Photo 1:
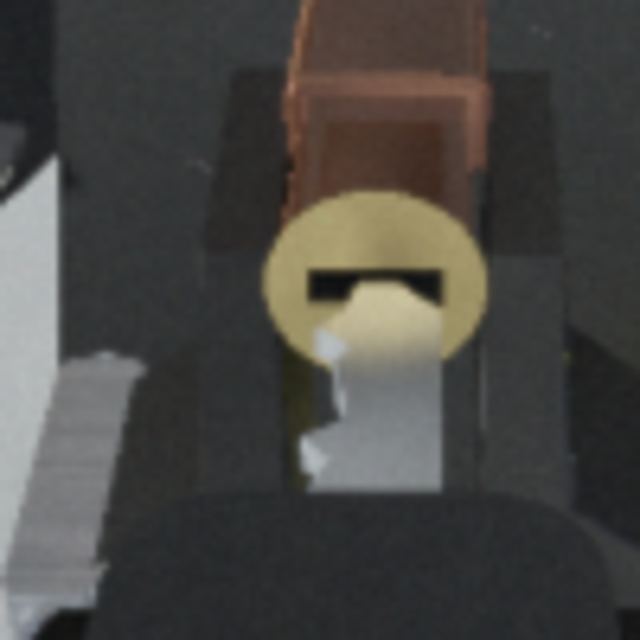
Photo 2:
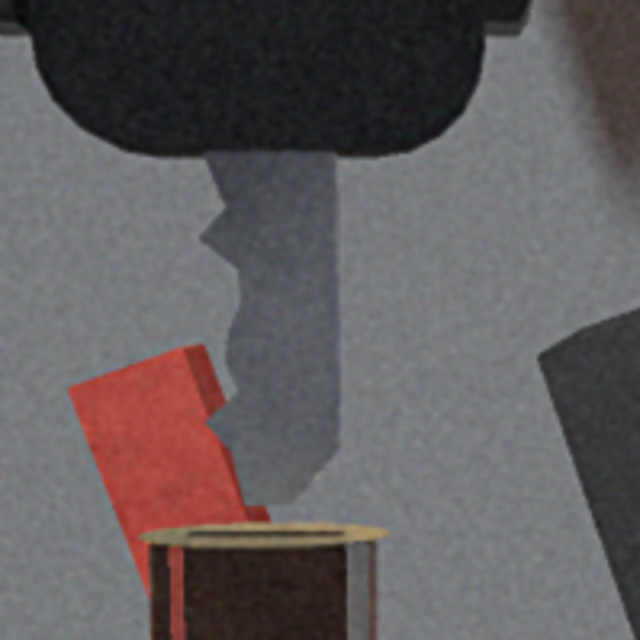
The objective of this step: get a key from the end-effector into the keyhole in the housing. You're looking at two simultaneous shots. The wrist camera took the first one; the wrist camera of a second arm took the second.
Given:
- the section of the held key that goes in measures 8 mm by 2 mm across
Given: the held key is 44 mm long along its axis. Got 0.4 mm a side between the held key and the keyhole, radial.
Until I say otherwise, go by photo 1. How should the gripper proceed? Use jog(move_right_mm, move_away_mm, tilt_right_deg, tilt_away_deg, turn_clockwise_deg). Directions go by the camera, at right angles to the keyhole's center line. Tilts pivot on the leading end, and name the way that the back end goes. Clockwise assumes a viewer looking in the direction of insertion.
jog(-0.2, 0.3, 0, 0, 0)
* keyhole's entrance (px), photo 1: (375, 286)
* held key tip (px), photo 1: (378, 297)
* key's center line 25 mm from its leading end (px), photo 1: (358, 589)
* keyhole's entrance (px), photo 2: (265, 534)
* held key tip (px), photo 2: (269, 504)
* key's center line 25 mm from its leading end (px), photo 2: (261, 53)
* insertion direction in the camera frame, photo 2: [0.00, 0.99, 0.10]
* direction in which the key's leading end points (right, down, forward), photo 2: [0.00, 0.99, 0.10]
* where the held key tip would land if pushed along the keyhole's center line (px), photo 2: (269, 534)
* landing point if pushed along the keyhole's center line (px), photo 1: (379, 282)
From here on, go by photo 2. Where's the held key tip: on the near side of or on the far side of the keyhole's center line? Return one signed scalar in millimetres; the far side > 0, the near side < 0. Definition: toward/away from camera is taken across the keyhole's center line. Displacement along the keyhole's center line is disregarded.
0.3
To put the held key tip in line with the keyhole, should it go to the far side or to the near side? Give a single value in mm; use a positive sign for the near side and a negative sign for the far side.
0.3
